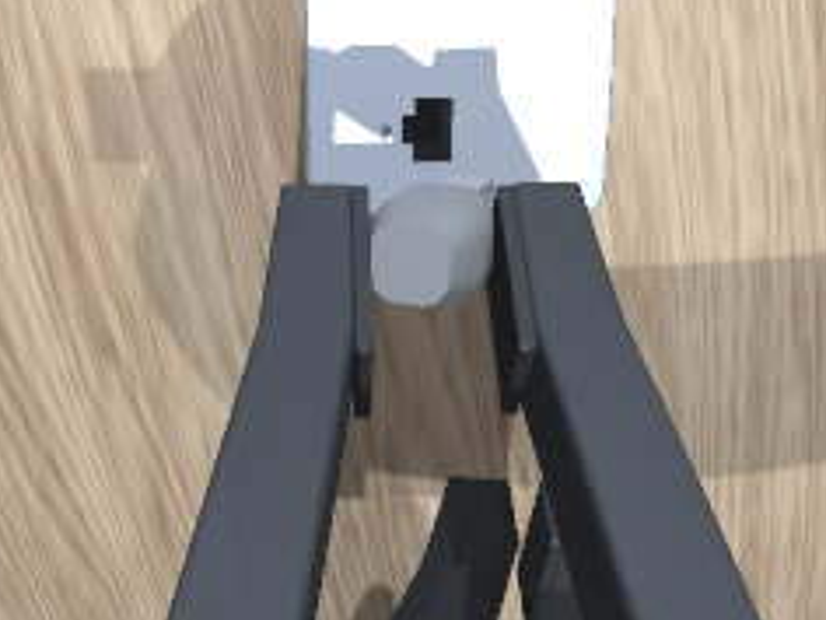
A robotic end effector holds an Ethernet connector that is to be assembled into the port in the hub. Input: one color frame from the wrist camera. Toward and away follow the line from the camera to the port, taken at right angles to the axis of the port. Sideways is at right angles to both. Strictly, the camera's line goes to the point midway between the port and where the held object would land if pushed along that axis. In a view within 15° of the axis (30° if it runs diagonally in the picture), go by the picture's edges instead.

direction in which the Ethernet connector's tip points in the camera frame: [0.36, -0.13, 0.93]
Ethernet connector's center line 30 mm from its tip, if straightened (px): (501, 295)
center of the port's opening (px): (432, 130)
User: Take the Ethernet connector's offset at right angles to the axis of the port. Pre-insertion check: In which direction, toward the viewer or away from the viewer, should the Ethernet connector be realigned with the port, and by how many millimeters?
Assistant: Toward the viewer, 5.5 mm
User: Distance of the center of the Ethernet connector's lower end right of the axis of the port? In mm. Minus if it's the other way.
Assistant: 0.8
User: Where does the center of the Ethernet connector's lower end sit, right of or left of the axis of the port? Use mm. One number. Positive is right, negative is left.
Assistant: 0.8
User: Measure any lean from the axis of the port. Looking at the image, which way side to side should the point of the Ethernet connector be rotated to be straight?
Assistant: Left
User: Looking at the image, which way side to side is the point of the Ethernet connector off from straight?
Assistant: Right
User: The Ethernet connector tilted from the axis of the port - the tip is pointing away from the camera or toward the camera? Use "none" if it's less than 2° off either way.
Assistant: away
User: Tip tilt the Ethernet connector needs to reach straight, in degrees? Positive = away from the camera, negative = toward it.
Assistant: -16°
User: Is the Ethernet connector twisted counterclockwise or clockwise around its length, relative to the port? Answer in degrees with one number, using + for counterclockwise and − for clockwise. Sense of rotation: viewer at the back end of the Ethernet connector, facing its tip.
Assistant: 0
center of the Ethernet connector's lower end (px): (470, 214)
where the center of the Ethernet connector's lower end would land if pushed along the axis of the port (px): (447, 155)
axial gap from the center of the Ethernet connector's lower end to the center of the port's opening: 31.4 mm
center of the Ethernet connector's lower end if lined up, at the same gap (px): (453, 184)
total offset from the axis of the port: 5.6 mm
